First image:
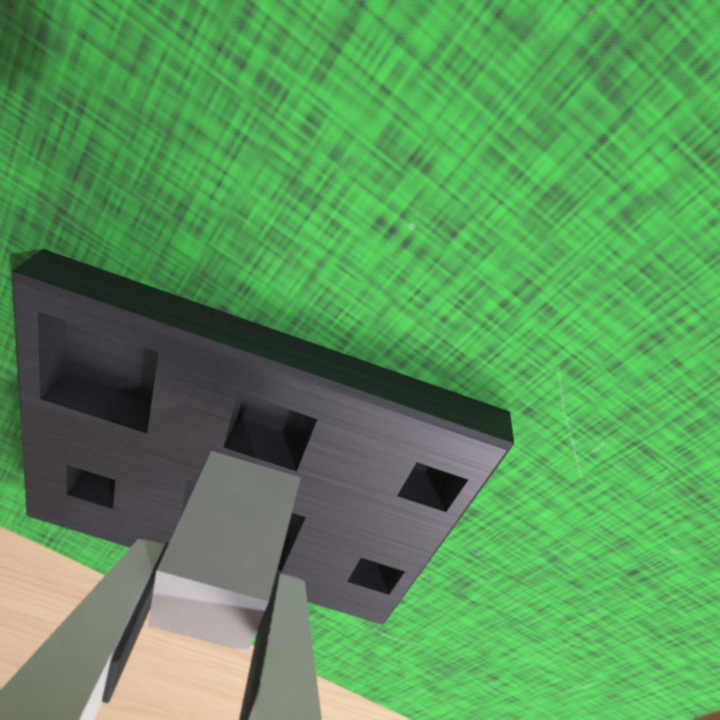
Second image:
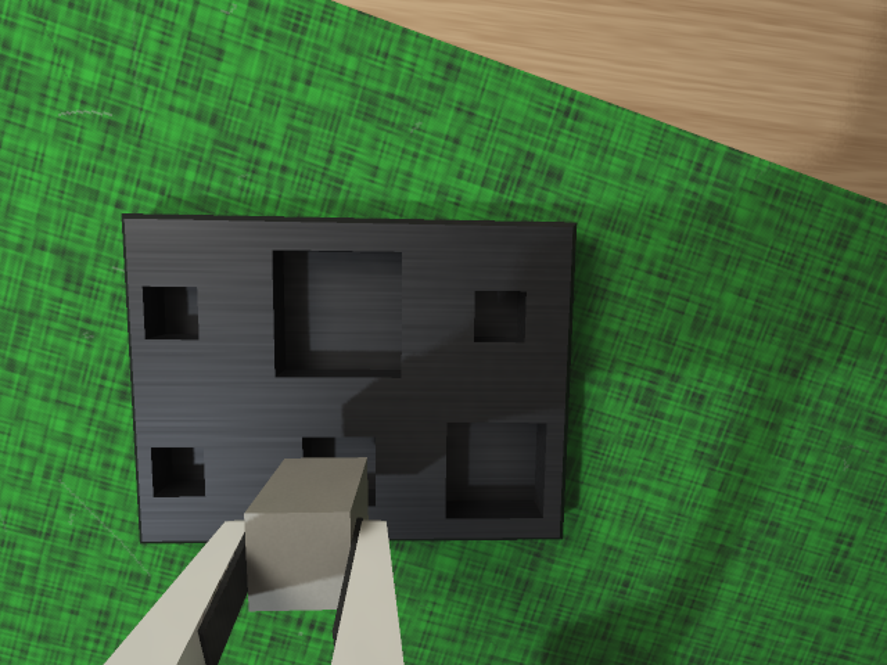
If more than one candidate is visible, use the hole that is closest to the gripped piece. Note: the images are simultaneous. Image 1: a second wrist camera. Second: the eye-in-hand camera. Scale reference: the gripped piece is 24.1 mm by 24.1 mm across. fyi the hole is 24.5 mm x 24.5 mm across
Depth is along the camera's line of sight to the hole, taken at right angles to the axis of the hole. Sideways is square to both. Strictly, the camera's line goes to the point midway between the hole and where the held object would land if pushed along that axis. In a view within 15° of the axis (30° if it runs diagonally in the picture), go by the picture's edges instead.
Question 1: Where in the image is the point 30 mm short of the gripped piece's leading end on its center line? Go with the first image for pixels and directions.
(212, 593)
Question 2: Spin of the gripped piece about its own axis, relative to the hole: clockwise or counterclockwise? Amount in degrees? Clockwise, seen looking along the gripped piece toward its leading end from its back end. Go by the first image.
counterclockwise, 1°
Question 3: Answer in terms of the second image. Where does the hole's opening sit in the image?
(339, 471)
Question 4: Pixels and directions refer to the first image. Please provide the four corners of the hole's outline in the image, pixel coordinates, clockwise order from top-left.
(237, 392), (317, 419), (297, 471), (223, 447)
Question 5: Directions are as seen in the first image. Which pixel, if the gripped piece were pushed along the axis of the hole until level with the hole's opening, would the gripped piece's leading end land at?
(269, 436)
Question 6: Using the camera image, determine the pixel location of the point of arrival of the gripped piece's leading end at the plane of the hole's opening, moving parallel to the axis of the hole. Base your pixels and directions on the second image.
(338, 468)
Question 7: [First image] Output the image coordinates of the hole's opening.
(268, 433)
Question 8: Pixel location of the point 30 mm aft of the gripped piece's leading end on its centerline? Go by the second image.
(304, 550)
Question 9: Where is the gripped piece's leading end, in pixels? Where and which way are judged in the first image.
(247, 492)
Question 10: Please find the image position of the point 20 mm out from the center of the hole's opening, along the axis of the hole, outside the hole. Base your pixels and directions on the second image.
(329, 497)
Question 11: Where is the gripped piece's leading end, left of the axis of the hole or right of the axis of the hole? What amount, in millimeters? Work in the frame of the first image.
right, 0.4 mm
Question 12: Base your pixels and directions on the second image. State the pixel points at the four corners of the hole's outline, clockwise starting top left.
(302, 436), (375, 436), (375, 506), (303, 506)
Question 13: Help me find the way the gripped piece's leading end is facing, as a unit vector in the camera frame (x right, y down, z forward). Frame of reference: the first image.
[0.11, -0.58, 0.81]
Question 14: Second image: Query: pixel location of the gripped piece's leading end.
(327, 496)
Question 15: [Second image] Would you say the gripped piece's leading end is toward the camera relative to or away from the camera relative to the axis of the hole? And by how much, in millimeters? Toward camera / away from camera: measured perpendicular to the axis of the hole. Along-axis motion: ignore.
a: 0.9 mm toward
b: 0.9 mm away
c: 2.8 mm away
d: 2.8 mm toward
a
